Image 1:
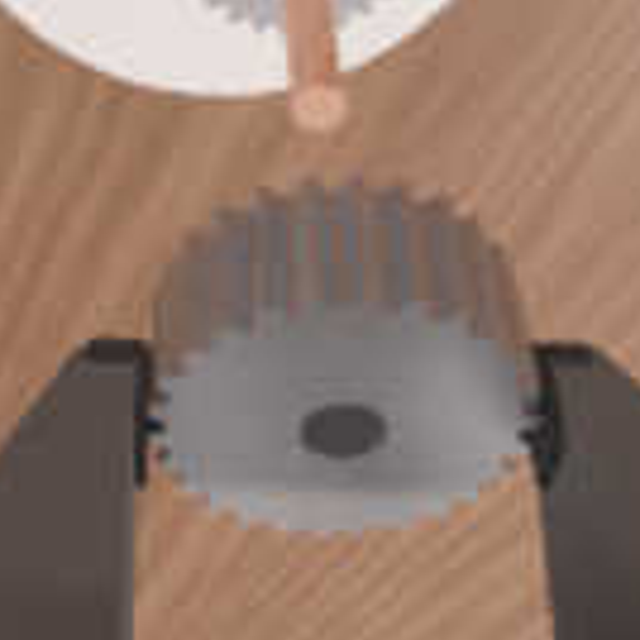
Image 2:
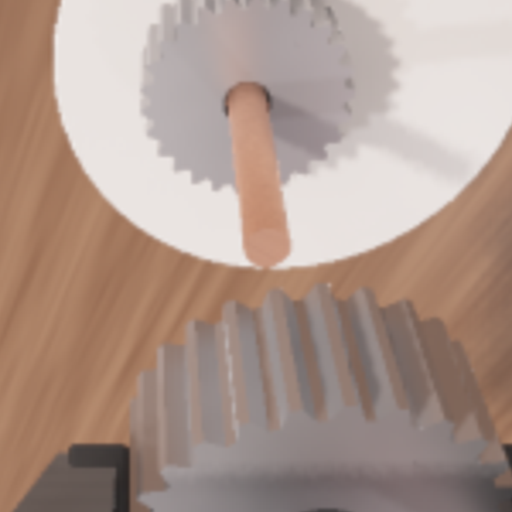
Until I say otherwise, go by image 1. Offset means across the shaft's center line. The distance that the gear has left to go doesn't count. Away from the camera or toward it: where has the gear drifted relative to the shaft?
Away from it
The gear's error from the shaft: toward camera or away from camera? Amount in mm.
Away from camera, 1.6 mm.
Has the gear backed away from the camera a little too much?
Yes
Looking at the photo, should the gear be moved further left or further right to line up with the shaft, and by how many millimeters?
Further right, 1.0 mm
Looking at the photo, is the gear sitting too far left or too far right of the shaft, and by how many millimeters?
Too far left, 1.0 mm
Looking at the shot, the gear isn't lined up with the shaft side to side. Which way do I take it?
Right
